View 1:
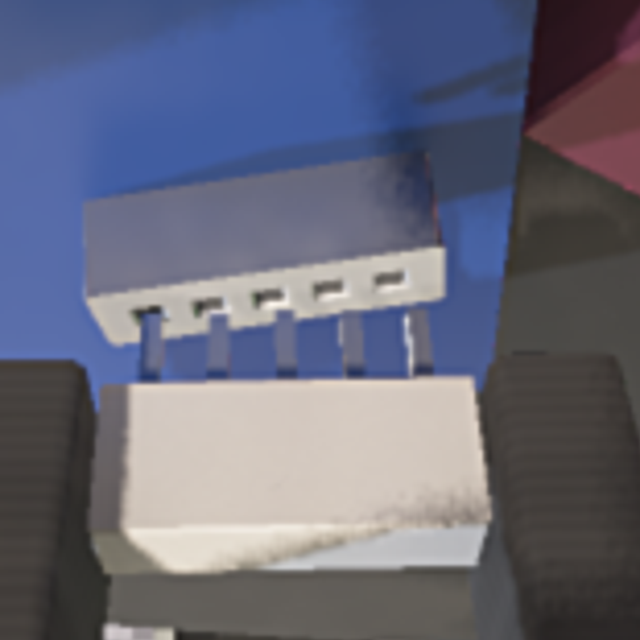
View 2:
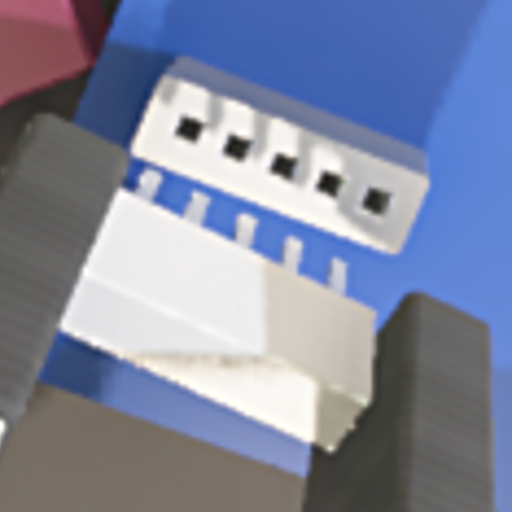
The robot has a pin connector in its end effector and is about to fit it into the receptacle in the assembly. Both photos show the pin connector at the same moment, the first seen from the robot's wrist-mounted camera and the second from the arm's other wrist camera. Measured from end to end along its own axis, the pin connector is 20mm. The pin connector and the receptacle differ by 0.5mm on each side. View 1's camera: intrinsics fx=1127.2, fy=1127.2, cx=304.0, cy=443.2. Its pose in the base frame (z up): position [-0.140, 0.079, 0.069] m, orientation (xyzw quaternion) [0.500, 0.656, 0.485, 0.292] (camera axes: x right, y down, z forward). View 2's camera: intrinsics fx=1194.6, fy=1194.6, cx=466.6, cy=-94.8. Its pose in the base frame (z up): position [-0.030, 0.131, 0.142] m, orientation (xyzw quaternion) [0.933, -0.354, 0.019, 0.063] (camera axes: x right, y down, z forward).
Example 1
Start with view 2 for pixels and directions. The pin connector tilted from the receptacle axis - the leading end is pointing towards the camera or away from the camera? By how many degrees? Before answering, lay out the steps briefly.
Leading end at [245, 222]
20 mm back along its center line: [211, 361]
If it were straight, that would be at [219, 313]
The difference has a component of 52.0 px away from the camera
At about 11.86 px/mm, that's 52.0 / 11.86 = 4.4 mm
Its back end leans asin(4.4 / 20) = 13° that way, so its leading end points towards the camera
Answer: 13° towards
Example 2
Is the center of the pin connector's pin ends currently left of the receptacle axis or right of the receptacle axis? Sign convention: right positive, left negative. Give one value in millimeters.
-2.2
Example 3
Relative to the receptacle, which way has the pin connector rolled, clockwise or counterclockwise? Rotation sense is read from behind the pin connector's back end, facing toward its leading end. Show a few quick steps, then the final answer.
Across its leading end, its midline runs from [143, 173] to [343, 269]
Matched to the receptacle, that would run from [138, 184] to [349, 259]
So it's rolled about 7° clockwise
Answer: clockwise
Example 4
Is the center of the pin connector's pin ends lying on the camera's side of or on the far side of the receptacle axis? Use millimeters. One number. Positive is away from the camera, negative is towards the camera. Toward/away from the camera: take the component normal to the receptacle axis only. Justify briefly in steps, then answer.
View 2: leading end at [245, 222], receptacle at [282, 166]
View 1: leading end at [284, 316], receptacle at [269, 298]
Let g be the gap along the axis, d the offset away from view 2's camera, and s the offset to the right in view 2
s ≈ -2.2 mm
In view 2 it looks 5.9 mm out along the axis: 0.32 g + 0.95 d + 0.03 s = 5.9
In view 1 it looks 1.5 mm out along the axis: 0.88 g - 0.47 d + 0.11 s = 1.5
Solving: g = 4.5 mm, d = 4.8 mm
Answer: 4.8
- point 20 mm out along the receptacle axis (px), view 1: [293, 528]
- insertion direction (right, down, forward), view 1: [-0.10, -0.93, 0.36]
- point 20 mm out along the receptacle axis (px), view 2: [265, 242]
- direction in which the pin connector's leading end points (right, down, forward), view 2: [-0.04, -0.32, 0.95]
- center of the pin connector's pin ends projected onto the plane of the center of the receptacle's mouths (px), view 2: [250, 206]
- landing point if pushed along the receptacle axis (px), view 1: [279, 265]
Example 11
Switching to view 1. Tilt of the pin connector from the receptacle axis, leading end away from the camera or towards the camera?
away
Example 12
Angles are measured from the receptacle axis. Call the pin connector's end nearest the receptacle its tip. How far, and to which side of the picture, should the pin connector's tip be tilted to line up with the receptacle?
4° to the left
